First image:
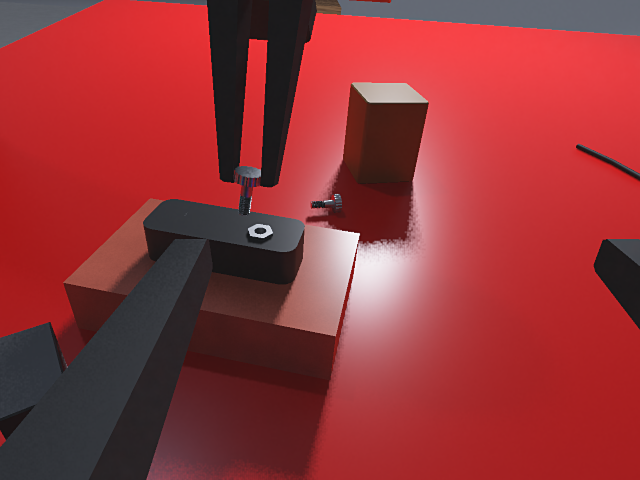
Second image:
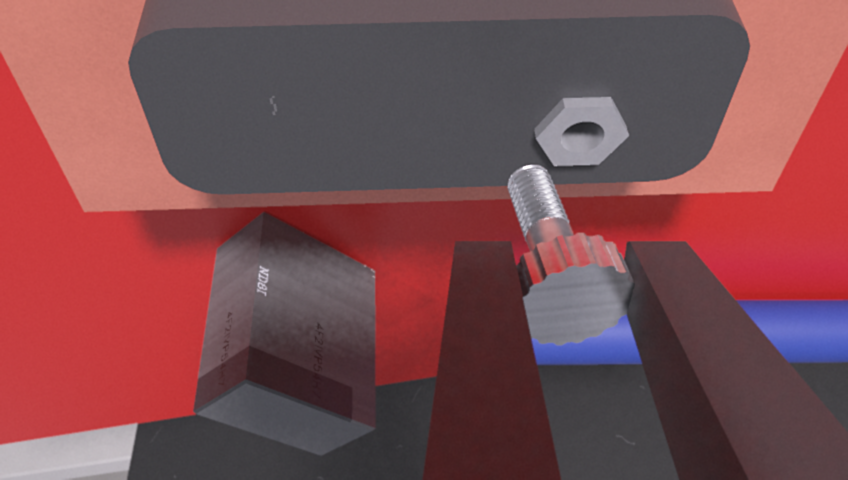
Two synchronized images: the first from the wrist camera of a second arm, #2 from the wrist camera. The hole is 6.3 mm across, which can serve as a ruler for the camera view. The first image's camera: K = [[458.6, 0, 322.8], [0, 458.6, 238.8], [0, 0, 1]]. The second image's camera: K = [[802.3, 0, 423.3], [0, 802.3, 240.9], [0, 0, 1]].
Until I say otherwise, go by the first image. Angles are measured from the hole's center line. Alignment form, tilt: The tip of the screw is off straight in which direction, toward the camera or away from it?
The tip is off straight by 5° toward the camera.
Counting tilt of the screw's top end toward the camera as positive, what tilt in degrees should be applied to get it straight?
5°
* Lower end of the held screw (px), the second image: x=528, y=180
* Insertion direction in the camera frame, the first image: [-0.07, 0.82, 0.57]
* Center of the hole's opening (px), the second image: x=582, y=137
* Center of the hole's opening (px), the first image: x=260, y=230
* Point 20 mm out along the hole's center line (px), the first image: x=260, y=196
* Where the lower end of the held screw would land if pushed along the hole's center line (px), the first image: x=244, y=227
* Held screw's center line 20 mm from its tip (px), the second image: x=569, y=289
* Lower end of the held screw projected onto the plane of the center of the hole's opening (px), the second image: x=521, y=135
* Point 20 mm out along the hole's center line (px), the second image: x=607, y=248
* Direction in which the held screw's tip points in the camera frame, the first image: [-0.20, 0.85, 0.48]
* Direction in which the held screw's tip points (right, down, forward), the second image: [-0.15, -0.70, 0.70]
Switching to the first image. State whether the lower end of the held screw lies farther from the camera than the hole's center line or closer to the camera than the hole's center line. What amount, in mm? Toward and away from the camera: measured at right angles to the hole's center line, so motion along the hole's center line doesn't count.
Farther, 3.5 mm
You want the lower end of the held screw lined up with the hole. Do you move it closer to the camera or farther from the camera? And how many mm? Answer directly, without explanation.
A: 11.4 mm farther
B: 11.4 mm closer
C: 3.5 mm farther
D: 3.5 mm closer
D
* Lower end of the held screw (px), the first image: x=243, y=213
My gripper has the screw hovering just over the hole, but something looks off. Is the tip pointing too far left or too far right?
Too far left.
